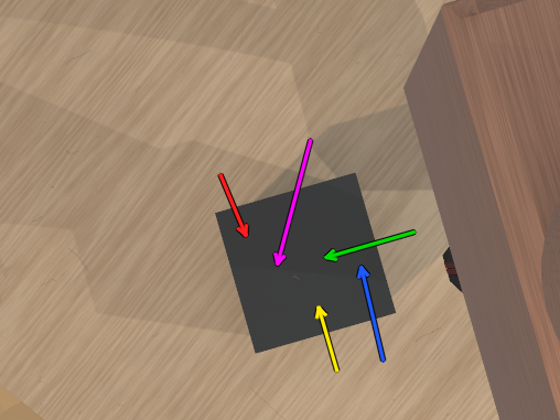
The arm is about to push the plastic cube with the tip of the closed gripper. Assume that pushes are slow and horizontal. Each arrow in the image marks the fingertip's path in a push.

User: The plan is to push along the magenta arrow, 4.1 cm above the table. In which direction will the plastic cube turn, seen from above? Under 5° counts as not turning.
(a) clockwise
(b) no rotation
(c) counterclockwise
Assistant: c
